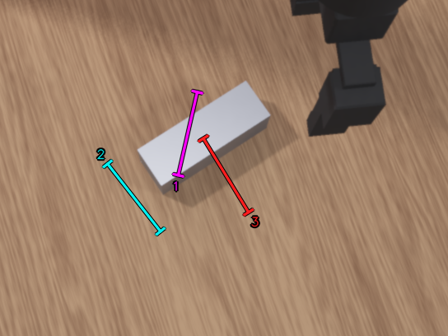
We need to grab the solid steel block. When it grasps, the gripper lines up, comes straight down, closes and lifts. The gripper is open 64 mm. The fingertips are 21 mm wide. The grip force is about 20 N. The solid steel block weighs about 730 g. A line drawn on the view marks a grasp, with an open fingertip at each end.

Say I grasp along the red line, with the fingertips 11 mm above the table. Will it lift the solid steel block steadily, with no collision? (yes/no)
no
